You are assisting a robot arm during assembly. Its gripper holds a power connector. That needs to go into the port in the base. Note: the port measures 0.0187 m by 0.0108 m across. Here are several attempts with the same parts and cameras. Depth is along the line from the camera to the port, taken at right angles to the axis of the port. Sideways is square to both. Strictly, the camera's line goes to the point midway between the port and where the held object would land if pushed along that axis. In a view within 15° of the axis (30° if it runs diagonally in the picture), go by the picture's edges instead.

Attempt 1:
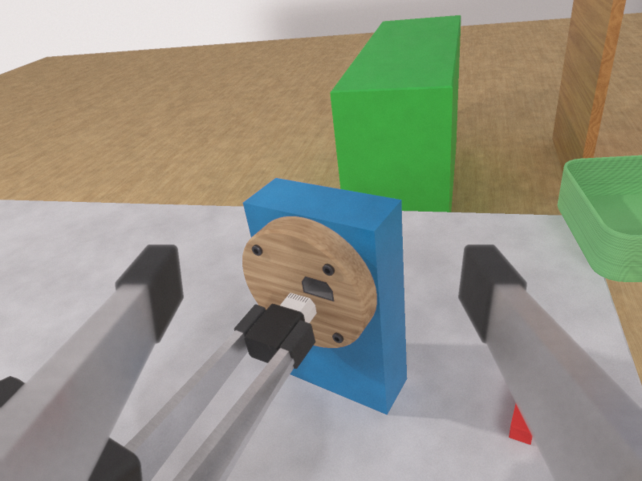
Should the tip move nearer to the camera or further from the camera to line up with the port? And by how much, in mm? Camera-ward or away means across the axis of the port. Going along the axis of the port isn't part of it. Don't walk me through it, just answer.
Nearer, 3.5 mm
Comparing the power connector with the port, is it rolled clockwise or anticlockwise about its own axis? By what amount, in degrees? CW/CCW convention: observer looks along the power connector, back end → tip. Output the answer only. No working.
Clockwise, 1°
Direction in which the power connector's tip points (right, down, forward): [0.47, -0.55, 0.69]

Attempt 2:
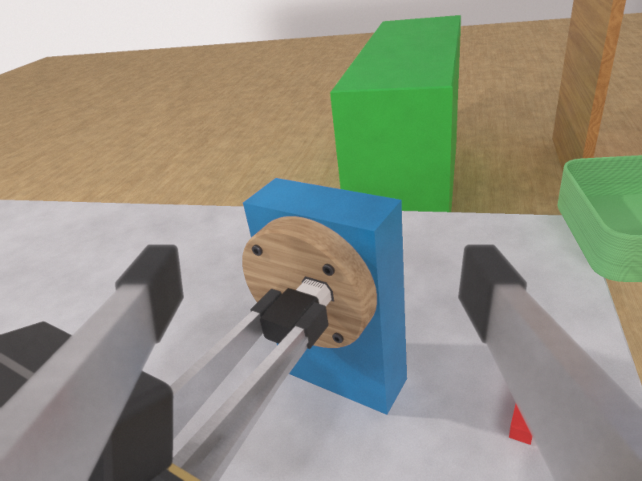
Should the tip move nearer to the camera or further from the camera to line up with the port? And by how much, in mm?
0.0 mm
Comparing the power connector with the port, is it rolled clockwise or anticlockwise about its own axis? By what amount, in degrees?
0°
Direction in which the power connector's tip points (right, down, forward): [0.52, -0.53, 0.68]

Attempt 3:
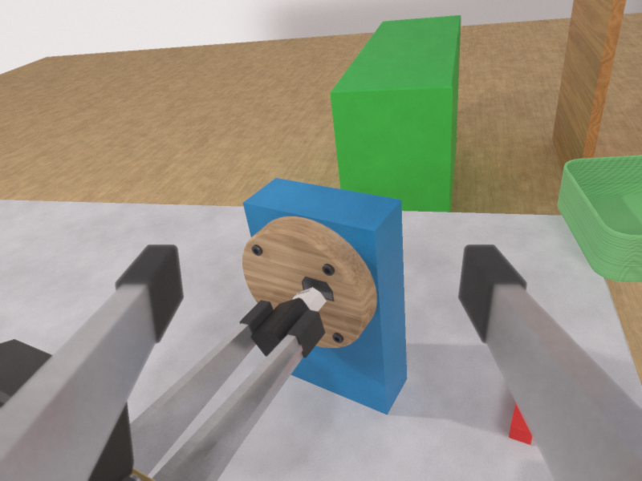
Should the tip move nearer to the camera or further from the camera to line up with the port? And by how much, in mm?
Further, 1.8 mm
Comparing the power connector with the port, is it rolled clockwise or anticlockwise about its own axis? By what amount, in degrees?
Anticlockwise, 33°
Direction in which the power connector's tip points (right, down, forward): [0.52, -0.53, 0.68]

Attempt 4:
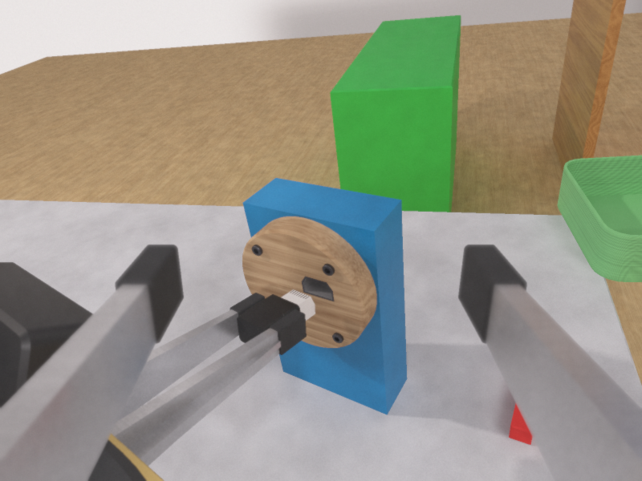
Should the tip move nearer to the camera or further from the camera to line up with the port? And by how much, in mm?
Nearer, 2.7 mm
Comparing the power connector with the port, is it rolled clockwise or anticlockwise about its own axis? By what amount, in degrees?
Anticlockwise, 1°
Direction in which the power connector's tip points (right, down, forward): [0.62, -0.35, 0.70]

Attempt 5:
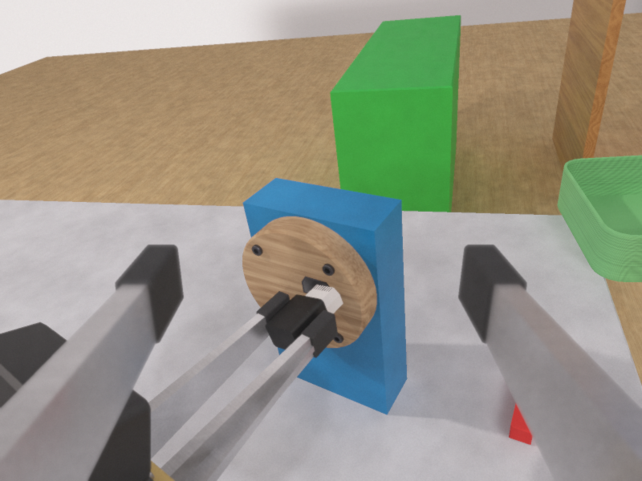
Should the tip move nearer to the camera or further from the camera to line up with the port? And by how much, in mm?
Further, 5.9 mm
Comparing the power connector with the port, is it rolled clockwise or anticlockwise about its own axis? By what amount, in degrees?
Anticlockwise, 14°
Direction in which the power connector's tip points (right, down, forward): [0.60, -0.52, 0.61]

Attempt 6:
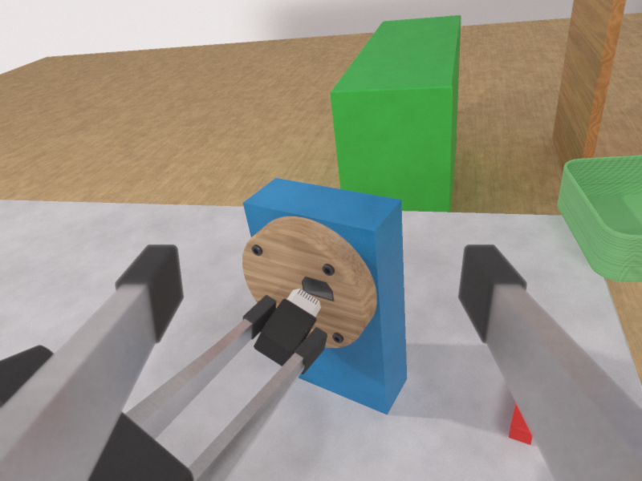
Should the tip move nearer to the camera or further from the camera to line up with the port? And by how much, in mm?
Further, 0.2 mm
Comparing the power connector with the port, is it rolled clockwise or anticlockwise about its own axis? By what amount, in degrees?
Clockwise, 30°
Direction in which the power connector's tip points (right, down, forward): [0.39, -0.55, 0.74]

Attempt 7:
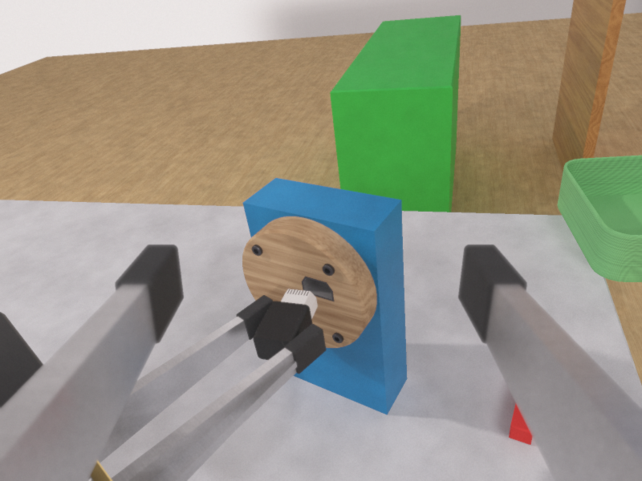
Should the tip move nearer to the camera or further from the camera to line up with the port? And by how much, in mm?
Further, 4.4 mm
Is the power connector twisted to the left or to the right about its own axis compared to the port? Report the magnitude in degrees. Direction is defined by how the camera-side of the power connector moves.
0°
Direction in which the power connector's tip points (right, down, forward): [0.29, -0.56, 0.78]

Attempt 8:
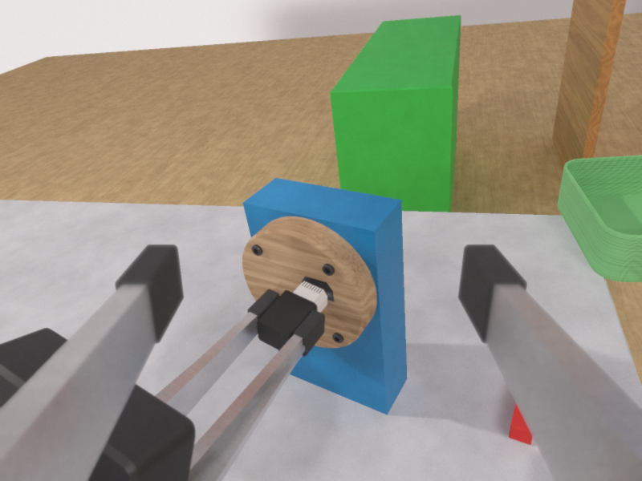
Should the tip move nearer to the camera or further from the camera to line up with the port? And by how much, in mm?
Further, 0.3 mm
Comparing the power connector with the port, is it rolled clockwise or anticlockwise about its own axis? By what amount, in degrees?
Clockwise, 10°
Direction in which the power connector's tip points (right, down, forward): [0.52, -0.53, 0.67]
